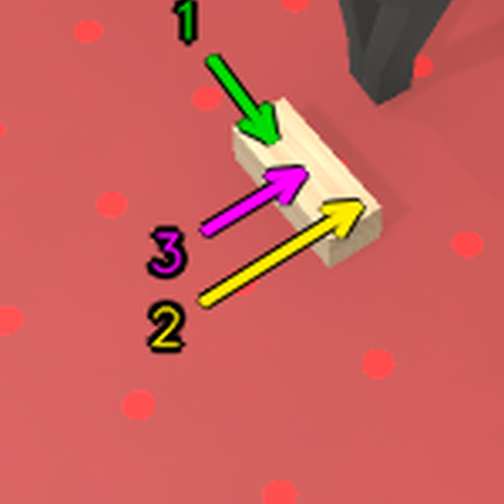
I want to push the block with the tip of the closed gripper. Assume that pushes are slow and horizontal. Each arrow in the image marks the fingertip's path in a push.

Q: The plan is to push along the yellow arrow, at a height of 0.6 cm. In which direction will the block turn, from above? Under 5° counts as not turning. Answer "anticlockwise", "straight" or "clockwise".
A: anticlockwise
